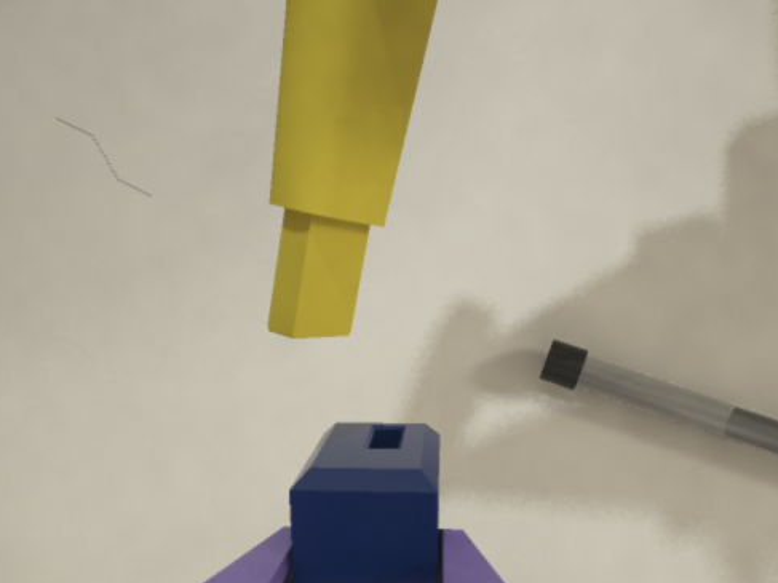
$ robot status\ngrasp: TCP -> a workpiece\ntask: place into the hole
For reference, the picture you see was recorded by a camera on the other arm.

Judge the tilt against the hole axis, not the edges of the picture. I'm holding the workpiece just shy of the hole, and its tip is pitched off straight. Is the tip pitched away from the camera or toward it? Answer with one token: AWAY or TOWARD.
AWAY
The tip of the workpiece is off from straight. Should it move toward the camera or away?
toward
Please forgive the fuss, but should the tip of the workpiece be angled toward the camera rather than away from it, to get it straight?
Yes
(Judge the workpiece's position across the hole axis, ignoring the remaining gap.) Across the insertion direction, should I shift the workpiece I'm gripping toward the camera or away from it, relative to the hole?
I should shift it away from the camera.
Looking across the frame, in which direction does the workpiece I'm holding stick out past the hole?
To the left.
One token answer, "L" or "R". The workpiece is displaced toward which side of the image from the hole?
L
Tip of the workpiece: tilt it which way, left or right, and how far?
11° to the right
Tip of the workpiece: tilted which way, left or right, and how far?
11° to the left
